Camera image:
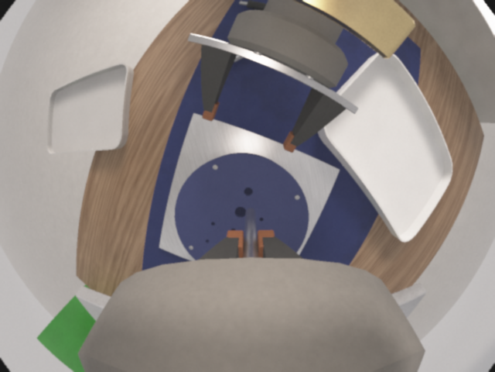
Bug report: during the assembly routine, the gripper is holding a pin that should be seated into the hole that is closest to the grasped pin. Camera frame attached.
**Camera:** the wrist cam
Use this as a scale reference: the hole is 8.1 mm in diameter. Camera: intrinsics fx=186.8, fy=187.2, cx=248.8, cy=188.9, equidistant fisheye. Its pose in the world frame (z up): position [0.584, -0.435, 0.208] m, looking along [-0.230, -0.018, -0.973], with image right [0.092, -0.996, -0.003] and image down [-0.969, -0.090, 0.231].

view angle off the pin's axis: 22 deg
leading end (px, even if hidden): (250, 212)
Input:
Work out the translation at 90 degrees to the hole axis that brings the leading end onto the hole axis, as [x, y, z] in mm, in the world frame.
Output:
[5.2, 2.5, 0.0]
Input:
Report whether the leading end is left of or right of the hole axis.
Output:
right
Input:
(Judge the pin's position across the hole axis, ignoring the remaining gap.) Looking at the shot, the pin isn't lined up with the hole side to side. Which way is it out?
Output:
Right
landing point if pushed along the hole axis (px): (250, 197)
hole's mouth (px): (248, 191)
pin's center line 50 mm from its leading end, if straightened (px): (250, 247)
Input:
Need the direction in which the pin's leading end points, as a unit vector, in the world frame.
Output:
[0.03, 0.00, -1.00]
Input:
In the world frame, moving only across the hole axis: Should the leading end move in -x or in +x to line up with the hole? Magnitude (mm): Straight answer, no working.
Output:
+x, 5.2 mm
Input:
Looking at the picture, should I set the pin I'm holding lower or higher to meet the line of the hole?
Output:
higher
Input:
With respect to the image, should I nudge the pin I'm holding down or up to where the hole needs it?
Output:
up
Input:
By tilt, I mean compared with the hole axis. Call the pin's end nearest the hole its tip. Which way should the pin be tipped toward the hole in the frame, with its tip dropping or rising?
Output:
dropping
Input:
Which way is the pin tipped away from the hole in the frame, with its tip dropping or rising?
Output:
rising
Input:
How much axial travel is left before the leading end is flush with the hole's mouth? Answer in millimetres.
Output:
Unclear from nearly end-on: probably 28 to 47 mm. A look from the side would settle it.
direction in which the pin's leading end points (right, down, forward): [0.00, -0.26, 0.97]
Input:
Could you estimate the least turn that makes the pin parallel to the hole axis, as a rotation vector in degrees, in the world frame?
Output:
[0, 2, 0]
